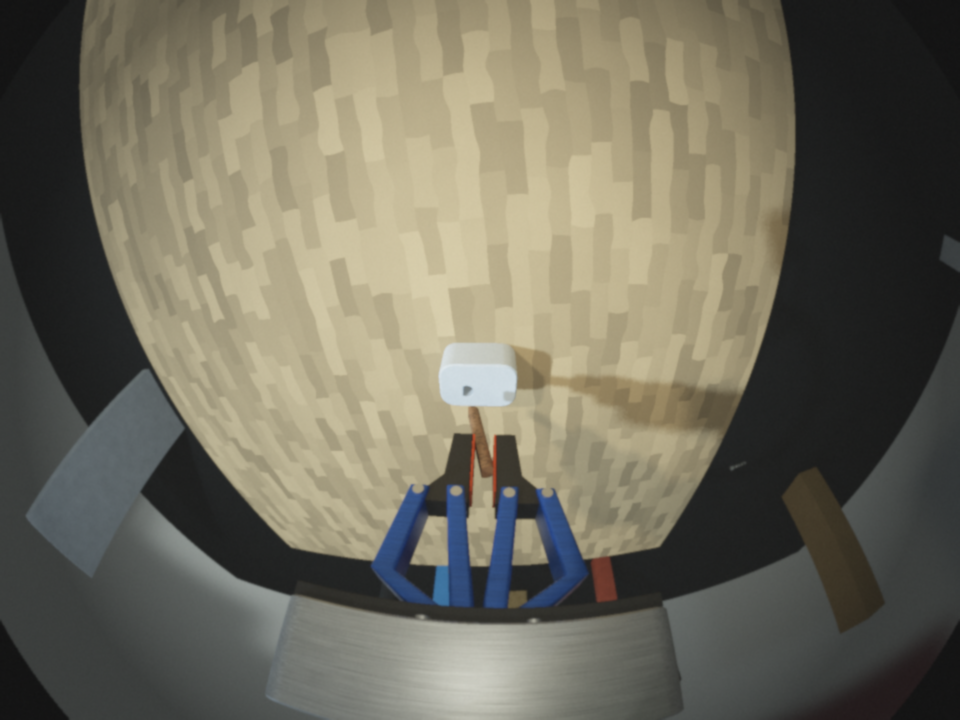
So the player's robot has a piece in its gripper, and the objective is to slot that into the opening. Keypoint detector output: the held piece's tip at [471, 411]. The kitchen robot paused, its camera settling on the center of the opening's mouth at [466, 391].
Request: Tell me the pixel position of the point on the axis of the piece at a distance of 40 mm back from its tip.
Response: [484, 464]
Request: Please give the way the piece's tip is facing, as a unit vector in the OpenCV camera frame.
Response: [-0.16, -0.48, 0.86]
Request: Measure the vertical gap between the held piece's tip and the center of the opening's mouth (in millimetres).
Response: 18.8 mm
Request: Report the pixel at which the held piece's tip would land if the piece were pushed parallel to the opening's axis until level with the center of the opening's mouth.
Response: [473, 389]
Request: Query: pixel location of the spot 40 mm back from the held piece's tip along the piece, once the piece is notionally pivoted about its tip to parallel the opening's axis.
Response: [467, 470]
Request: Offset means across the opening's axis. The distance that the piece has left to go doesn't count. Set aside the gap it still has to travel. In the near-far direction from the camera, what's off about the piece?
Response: It's too near the camera.
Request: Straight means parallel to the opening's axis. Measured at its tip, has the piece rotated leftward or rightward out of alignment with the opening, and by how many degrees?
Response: Leftward, 10.6°
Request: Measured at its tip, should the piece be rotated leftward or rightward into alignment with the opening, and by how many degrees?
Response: Rightward, 10.6°
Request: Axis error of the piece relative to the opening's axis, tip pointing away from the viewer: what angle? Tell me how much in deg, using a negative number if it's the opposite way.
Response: 5.5
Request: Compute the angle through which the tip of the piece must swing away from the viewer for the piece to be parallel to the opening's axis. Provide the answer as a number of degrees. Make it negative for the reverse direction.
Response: -5.5
